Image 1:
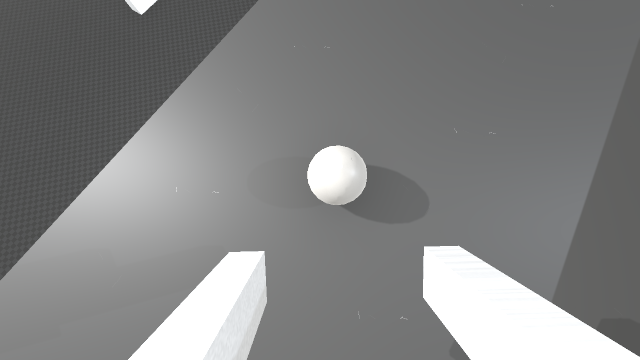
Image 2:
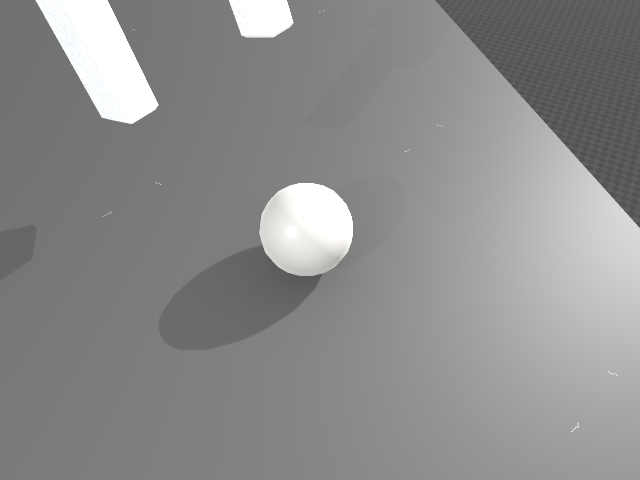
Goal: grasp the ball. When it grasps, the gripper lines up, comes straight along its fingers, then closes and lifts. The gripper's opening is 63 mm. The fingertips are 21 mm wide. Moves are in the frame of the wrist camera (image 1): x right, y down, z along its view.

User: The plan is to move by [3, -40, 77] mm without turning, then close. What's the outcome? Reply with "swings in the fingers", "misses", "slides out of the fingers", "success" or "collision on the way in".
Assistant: success

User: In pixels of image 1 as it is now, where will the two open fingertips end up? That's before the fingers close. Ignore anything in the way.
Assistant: [295, 177] and [379, 175]

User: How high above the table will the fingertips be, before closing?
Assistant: 14 mm
